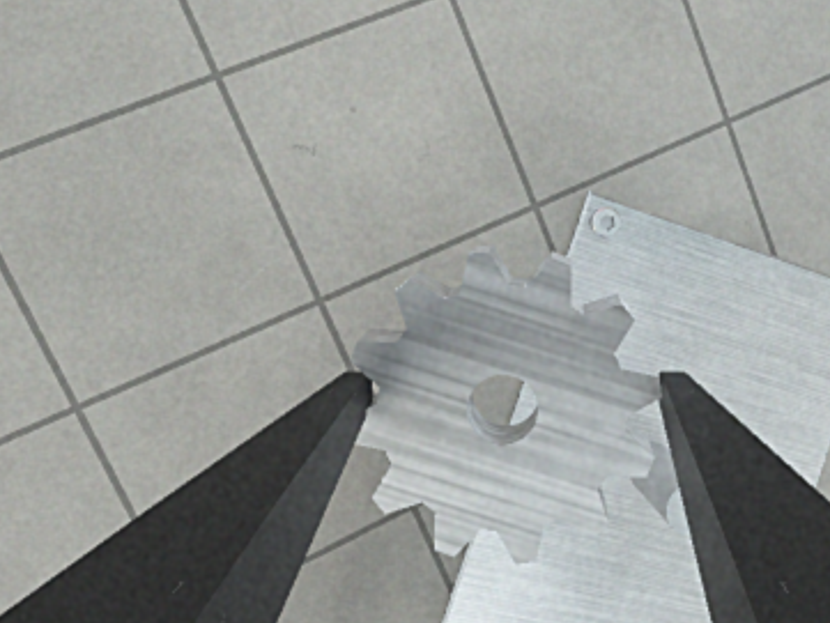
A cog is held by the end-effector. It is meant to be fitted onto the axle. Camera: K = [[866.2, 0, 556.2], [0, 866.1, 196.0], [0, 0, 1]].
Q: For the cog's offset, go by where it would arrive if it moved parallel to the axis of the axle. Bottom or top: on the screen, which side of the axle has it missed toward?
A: top
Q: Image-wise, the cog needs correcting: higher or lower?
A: Lower
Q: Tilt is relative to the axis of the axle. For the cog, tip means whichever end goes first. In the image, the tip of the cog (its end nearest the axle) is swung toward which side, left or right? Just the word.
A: right
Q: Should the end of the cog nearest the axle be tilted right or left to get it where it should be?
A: left
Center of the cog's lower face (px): (505, 392)
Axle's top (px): (692, 508)
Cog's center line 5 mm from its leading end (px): (504, 401)
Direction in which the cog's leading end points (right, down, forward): [0.00, -0.07, 1.00]
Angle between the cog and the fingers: 6.2 deg
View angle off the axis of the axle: 33.9 deg
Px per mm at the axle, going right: 4.4
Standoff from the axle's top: 9 mm
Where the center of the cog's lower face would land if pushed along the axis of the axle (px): (496, 379)
